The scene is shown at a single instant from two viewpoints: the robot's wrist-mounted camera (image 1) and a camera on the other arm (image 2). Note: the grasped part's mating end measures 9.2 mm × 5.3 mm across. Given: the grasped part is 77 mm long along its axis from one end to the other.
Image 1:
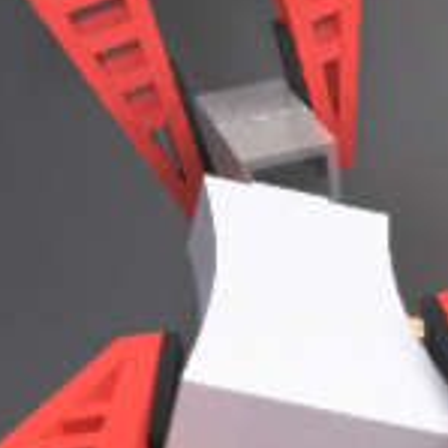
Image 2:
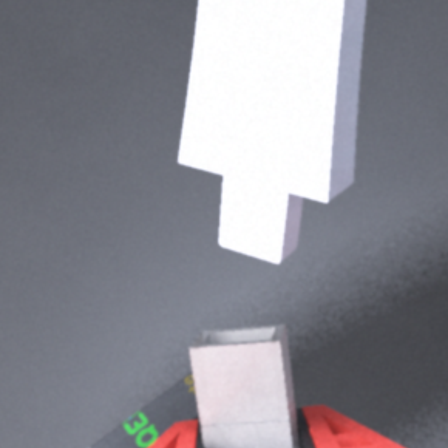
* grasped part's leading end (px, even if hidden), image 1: [284, 210]

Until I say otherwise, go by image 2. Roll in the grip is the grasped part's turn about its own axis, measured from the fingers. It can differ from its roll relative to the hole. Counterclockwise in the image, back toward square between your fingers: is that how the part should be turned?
Yes

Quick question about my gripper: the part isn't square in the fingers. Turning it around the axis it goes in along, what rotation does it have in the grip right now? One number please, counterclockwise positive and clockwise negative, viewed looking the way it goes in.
-21°
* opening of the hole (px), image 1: [292, 183]
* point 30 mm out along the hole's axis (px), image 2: [211, 126]
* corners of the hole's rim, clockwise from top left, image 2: [209, 333], [275, 327], [270, 339], [201, 344]
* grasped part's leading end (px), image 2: [257, 247]

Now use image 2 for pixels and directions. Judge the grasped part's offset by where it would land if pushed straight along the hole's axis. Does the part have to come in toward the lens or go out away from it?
out

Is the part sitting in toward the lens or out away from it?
in
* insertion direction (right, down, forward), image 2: [0.12, 0.96, 0.25]
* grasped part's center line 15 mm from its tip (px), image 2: [268, 140]
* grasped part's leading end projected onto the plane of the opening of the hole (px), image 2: [269, 340]

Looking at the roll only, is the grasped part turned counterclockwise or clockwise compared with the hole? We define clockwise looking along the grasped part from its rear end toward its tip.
clockwise

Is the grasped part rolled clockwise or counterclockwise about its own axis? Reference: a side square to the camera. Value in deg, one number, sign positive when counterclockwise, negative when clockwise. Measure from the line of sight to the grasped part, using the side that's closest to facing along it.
-25
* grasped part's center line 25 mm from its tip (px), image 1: [292, 265]
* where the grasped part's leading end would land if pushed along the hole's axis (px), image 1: [253, 166]

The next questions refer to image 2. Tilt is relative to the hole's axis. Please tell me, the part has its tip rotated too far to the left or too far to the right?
Too far to the left.

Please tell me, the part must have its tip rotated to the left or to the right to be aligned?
To the right.
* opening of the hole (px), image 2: [238, 336]
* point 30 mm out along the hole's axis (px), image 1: [373, 292]

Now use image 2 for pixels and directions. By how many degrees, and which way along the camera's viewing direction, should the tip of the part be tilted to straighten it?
17° toward the camera
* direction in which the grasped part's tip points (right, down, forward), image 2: [-0.08, 0.85, 0.52]

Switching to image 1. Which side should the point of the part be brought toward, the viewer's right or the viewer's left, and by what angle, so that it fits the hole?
The viewer's left, 15°

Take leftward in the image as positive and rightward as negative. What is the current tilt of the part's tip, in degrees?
-15°
